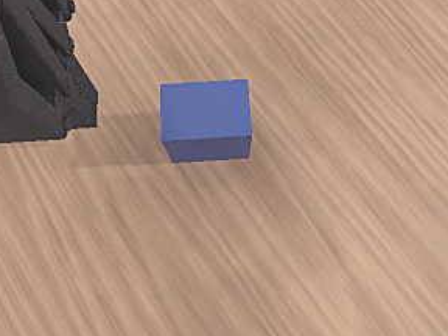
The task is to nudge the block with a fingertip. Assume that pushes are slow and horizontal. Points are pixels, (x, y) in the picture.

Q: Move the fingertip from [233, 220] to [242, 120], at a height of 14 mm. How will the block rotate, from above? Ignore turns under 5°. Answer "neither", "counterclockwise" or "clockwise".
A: counterclockwise
